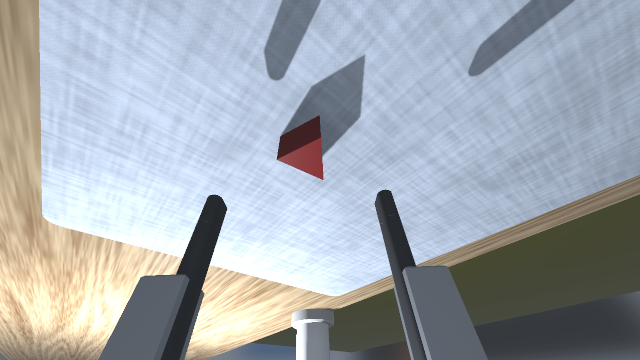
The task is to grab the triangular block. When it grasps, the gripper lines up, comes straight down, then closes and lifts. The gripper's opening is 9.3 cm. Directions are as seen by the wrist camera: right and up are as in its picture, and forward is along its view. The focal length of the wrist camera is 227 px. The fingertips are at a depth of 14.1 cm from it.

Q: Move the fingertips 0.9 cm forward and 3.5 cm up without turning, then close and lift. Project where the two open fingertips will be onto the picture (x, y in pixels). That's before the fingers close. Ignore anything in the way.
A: [231, 147] and [372, 144]

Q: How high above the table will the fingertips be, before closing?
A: 1.4 cm

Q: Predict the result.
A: It's held firmly, and lifts cleanly.

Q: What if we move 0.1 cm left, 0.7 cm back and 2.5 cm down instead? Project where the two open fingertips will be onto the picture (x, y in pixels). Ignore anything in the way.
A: [218, 246] and [376, 241]

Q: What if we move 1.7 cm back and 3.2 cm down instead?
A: [212, 265] and [383, 259]
